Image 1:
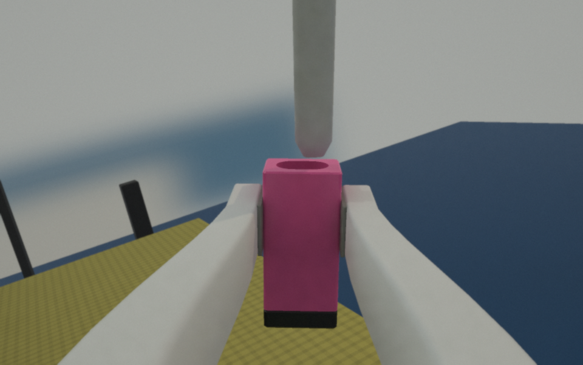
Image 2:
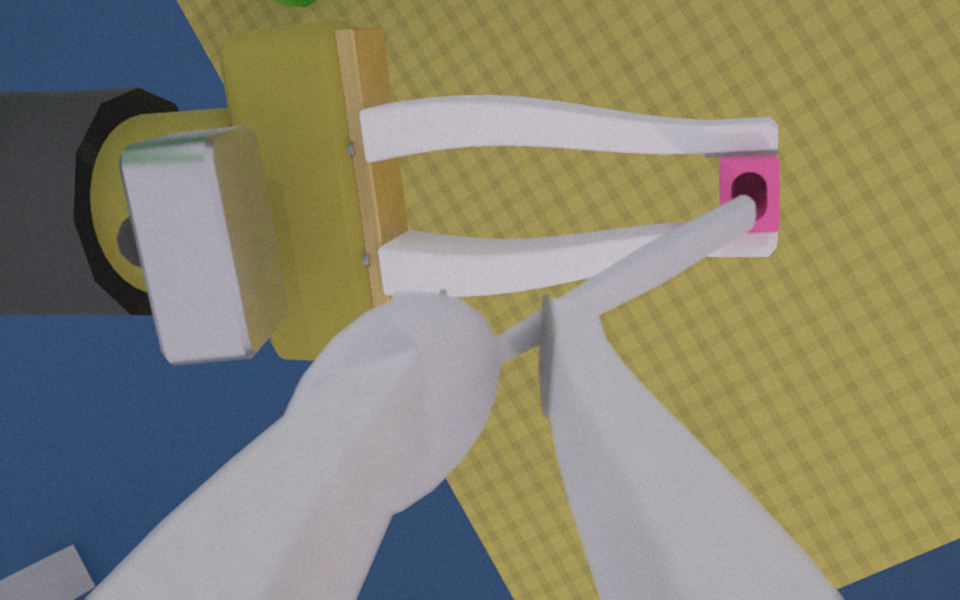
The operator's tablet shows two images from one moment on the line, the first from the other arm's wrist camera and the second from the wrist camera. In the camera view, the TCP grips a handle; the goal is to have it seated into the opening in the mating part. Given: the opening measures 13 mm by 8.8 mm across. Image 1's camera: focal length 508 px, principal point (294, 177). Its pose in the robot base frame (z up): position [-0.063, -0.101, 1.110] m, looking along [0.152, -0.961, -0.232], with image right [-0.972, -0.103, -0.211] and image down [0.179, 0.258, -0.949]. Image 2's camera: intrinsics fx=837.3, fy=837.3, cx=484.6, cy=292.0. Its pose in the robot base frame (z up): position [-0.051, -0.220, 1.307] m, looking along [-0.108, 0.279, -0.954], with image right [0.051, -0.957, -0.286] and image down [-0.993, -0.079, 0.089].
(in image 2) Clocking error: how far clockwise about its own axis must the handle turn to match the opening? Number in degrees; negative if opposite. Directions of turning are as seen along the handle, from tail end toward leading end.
3.5
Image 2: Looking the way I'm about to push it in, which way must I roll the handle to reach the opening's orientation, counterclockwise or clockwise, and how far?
Clockwise, 3.5°.
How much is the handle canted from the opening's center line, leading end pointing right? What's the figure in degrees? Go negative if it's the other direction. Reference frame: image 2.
19.2
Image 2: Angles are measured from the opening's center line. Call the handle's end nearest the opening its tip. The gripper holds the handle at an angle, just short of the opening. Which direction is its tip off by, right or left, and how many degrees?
Right, 19.2 degrees
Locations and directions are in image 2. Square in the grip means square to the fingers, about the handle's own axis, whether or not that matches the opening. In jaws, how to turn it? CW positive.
+12.4°
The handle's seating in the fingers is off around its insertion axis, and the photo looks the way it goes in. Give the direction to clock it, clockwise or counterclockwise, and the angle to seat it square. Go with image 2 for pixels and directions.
clockwise, 12.4°
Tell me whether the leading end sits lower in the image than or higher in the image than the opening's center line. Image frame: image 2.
Lower
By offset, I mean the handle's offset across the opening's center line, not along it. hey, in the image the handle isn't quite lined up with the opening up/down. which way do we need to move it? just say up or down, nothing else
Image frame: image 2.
up
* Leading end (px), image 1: (313, 154)
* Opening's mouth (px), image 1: (302, 165)
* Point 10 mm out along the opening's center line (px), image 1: (302, 124)
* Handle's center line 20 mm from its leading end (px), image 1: (313, 78)
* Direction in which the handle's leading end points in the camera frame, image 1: [0.02, 0.83, 0.56]
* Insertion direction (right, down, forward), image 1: [-0.01, 0.97, 0.26]
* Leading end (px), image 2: (749, 210)
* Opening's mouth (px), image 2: (749, 197)
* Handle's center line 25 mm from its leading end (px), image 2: (711, 231)
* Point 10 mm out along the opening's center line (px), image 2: (748, 205)
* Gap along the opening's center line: 3 mm
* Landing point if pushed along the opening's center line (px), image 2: (749, 207)
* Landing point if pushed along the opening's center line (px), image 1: (313, 165)
